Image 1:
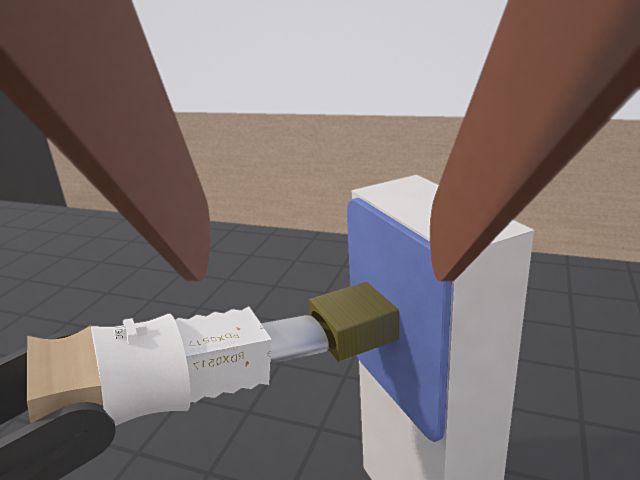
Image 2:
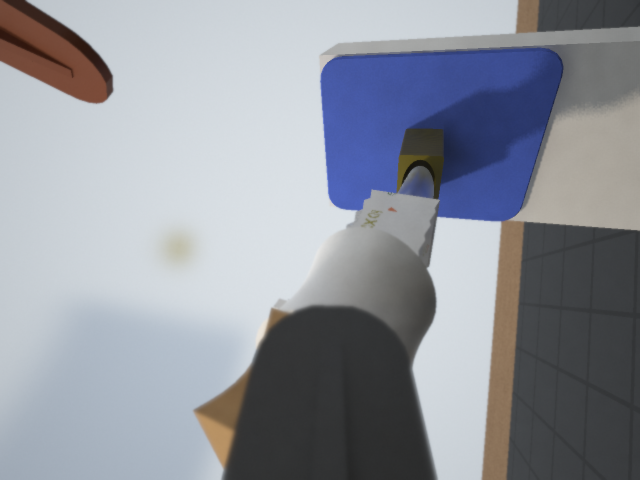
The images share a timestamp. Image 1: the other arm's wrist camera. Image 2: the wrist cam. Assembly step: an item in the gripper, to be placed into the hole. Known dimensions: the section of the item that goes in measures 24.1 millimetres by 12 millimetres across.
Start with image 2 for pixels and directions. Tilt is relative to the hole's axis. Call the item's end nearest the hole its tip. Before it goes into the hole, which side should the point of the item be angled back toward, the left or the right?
It should be angled back toward the left.
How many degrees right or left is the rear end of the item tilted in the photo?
9° left.
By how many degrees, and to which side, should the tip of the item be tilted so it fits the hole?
9° to the left
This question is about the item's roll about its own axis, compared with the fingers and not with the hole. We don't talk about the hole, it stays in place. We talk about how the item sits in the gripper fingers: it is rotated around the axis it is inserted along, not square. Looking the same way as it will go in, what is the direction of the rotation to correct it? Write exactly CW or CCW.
CW
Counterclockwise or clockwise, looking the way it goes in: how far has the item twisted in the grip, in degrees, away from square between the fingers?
counterclockwise, 3 degrees
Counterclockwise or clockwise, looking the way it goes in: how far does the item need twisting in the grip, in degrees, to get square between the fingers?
clockwise, 3 degrees
